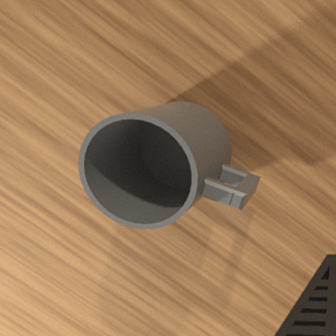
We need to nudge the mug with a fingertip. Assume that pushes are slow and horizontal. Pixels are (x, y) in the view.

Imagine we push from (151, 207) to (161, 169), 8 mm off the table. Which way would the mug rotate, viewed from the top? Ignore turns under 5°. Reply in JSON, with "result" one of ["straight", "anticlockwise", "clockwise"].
{"result": "clockwise"}
